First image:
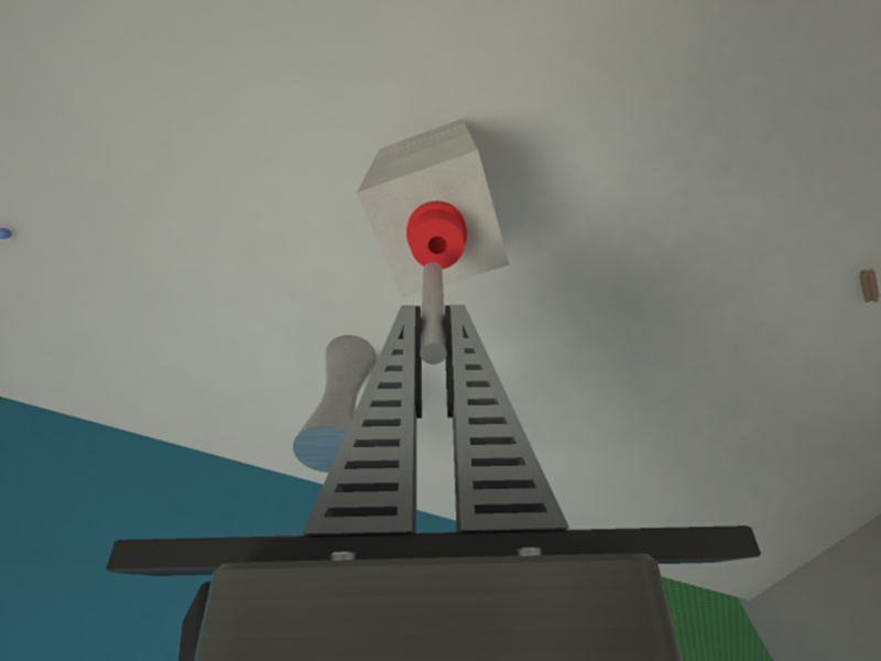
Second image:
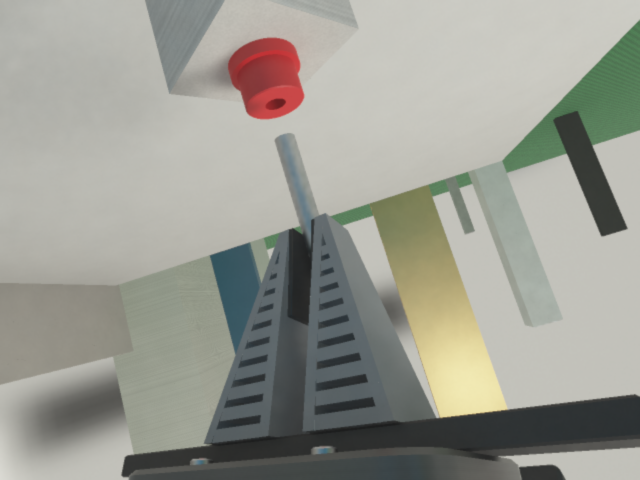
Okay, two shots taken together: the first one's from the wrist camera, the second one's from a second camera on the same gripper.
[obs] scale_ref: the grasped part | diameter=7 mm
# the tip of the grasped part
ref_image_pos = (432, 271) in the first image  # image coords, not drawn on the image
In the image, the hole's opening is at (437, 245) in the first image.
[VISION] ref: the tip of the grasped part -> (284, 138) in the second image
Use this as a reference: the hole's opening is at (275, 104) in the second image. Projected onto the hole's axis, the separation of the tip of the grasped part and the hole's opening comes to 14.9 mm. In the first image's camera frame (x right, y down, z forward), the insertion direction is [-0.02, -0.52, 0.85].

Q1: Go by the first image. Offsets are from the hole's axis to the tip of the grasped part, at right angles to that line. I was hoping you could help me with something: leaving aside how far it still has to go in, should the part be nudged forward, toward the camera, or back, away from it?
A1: forward
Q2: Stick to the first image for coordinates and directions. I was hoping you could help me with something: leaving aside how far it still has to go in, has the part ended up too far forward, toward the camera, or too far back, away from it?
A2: back
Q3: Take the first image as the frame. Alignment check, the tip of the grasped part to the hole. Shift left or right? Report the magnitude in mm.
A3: right, 2.0 mm
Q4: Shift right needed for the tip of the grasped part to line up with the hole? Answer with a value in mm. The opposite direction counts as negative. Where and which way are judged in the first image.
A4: +2.0
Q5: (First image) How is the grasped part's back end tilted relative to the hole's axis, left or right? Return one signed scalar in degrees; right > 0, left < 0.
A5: 0
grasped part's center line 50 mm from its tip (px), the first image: (433, 349)
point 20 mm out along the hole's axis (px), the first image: (438, 266)
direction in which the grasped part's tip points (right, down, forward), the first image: [-0.02, -0.52, 0.85]
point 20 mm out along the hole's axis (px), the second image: (291, 156)
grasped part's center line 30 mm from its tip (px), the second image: (310, 222)
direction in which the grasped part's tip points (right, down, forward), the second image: [-0.29, -0.94, 0.16]
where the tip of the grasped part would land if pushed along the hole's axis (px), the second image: (272, 98)
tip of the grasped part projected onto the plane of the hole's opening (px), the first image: (432, 255)
